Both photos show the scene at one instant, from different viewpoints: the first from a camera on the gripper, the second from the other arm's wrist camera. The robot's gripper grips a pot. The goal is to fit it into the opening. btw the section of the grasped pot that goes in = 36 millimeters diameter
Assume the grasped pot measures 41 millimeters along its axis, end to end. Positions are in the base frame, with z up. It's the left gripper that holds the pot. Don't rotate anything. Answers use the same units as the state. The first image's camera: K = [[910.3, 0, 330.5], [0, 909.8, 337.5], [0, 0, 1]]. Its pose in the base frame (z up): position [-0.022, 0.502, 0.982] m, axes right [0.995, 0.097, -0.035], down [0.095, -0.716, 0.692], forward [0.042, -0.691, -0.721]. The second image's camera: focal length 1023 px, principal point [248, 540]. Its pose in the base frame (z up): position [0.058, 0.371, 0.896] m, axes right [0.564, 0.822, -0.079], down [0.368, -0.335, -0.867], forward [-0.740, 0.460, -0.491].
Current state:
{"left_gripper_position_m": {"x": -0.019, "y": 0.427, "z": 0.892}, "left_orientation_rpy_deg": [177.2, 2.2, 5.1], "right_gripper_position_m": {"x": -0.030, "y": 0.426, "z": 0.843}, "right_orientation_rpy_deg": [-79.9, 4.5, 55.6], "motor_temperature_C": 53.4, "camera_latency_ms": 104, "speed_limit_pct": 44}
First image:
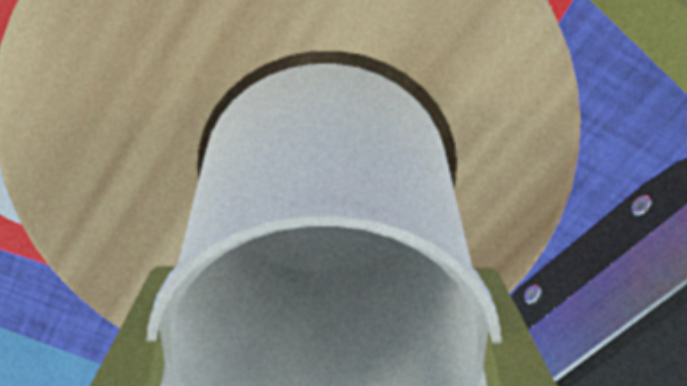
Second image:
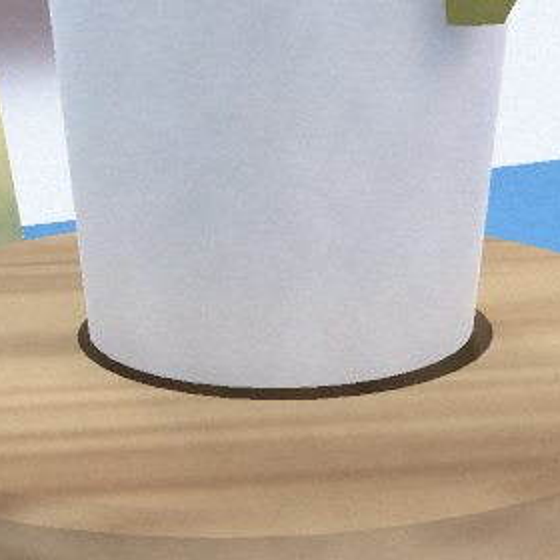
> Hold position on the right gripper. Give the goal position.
{"x": -0.030, "y": 0.426, "z": 0.843}
